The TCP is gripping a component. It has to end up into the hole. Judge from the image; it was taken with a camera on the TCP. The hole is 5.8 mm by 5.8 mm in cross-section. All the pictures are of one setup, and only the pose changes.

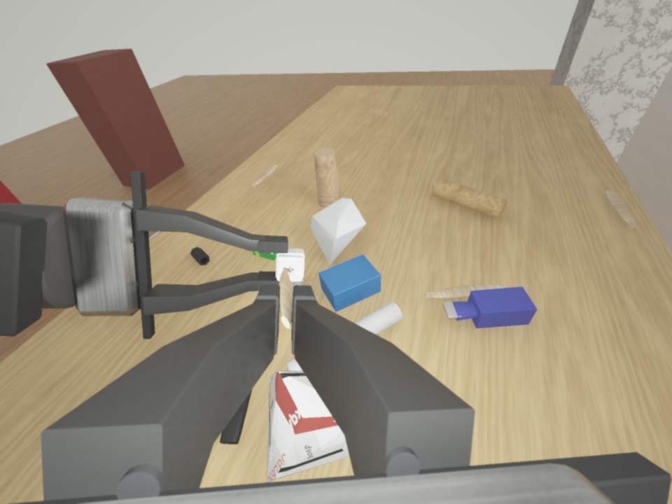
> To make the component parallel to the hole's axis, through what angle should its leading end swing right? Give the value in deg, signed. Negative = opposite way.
0
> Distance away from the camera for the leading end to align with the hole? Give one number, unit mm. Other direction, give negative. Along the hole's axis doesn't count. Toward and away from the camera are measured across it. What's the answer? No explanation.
7.1
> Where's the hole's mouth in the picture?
(290, 269)
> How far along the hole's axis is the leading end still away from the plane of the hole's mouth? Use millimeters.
Can't tell exactly from this far: roughly 6 to 31 mm. A closer look would settle it.

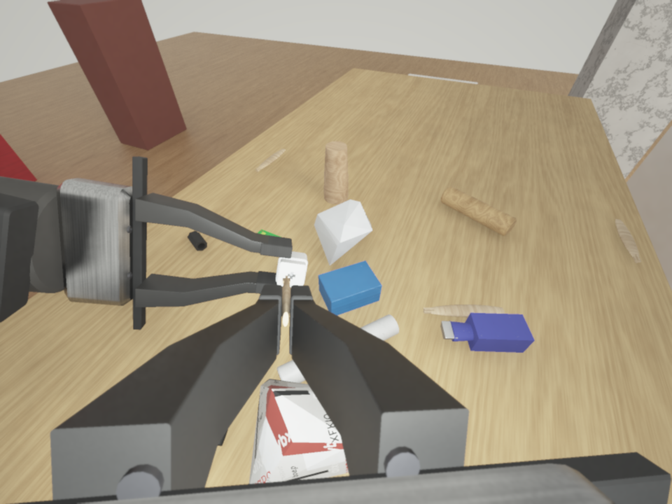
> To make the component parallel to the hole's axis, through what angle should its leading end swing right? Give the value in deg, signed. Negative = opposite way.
1
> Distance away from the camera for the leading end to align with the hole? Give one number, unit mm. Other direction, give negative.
4.3
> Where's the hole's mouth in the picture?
(291, 275)
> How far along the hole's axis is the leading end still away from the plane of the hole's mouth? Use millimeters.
16.6 mm

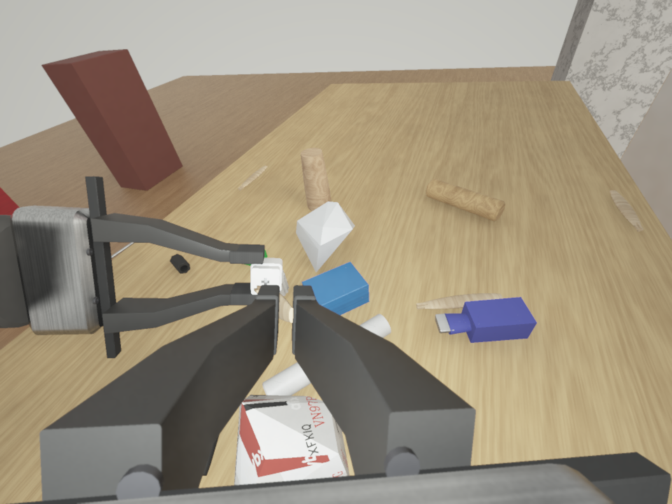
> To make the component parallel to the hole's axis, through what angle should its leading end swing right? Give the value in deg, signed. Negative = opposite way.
13
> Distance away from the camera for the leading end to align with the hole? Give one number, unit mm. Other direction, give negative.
-2.6
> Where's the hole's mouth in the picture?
(265, 281)
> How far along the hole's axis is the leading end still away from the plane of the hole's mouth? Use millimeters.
10.3 mm

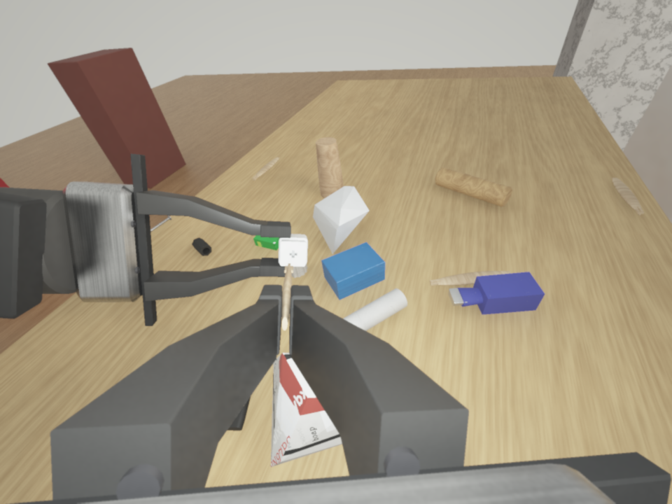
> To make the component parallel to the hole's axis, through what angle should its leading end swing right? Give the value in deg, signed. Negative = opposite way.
-1
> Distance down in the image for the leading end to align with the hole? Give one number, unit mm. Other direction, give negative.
-2.5
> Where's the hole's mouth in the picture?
(293, 254)
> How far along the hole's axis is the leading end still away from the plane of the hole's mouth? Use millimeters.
Can't tell exactly when looking along the axis: roughly 6 to 30 mm. A look from the side would settle it.

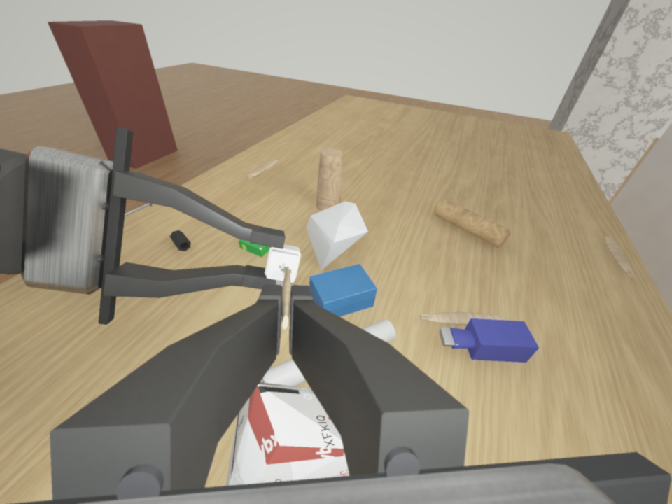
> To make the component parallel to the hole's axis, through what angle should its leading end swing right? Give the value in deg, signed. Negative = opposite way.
-2
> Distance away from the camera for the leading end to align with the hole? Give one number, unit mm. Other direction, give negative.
-2.0
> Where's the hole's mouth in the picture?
(282, 267)
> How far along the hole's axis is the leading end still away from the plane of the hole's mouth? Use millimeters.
1.2 mm

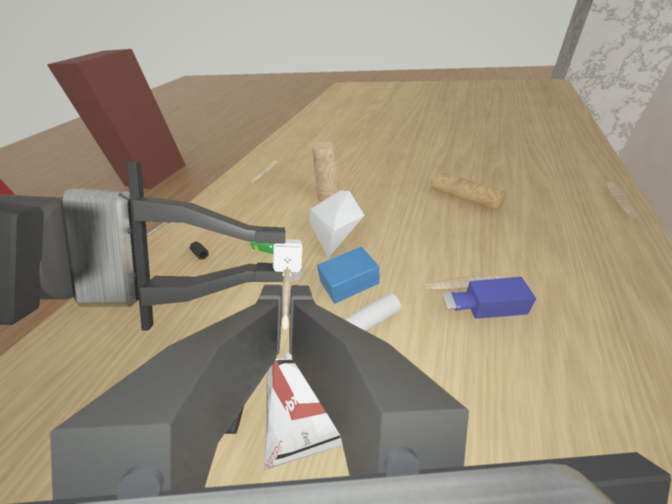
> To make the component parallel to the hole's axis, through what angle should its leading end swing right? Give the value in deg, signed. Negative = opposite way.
0
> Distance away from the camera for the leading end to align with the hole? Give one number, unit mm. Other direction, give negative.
0.0
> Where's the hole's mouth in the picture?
(287, 259)
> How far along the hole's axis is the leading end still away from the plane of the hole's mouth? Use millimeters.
Can't tell exactly from this far: roughly 8 to 33 mm. A closer look would settle it.
